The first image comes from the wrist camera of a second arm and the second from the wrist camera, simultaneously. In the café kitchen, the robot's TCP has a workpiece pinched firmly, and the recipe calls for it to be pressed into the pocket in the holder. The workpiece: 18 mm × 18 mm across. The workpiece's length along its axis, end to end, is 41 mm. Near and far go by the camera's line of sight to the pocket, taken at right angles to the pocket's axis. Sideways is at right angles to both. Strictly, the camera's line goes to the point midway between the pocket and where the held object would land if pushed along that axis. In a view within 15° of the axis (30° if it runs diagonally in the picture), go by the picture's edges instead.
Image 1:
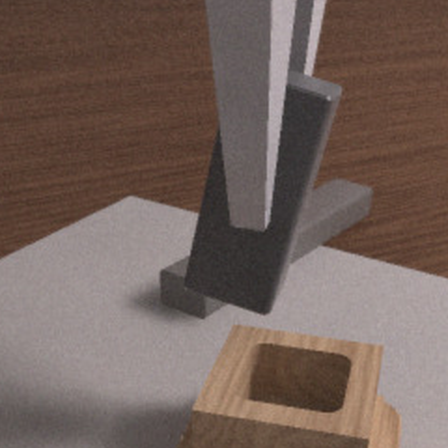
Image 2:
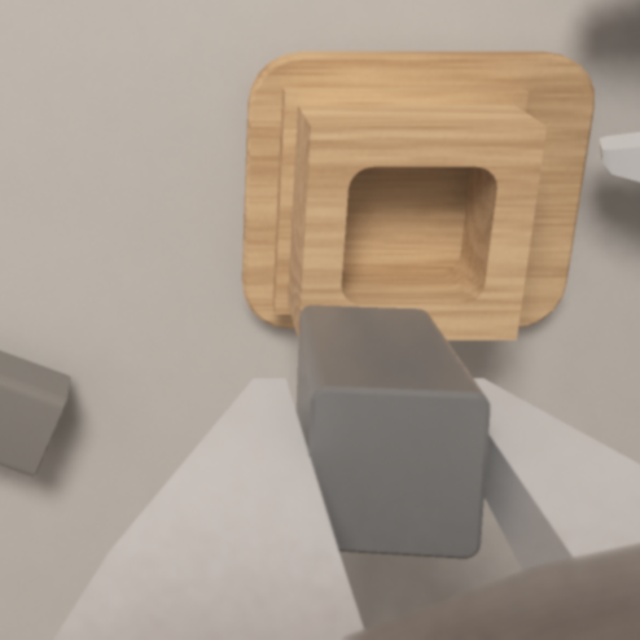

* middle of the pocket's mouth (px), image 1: (294, 375)
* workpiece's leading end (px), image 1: (234, 287)
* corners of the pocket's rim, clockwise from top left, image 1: (253, 341), (353, 356), (341, 415), (229, 397)
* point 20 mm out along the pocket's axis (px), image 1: (302, 285)
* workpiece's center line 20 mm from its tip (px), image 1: (259, 191)
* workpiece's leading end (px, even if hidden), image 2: (361, 368)
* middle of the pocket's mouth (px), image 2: (417, 237)
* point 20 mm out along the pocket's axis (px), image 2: (455, 289)
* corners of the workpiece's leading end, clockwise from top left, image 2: (303, 307), (427, 311), (420, 429), (298, 423)
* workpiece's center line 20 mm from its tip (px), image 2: (376, 412)
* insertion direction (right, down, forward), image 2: [0.00, -0.36, 0.93]
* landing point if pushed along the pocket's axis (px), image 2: (346, 330)
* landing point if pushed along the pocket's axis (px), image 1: (233, 341)
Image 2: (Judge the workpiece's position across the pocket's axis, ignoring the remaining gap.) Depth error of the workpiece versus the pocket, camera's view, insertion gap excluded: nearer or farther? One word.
farther
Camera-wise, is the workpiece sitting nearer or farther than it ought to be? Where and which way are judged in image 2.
farther
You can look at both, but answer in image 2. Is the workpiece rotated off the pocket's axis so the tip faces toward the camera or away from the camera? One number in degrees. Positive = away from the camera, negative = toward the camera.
13
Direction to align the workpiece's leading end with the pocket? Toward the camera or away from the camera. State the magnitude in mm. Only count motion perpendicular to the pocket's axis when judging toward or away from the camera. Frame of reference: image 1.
12 mm toward
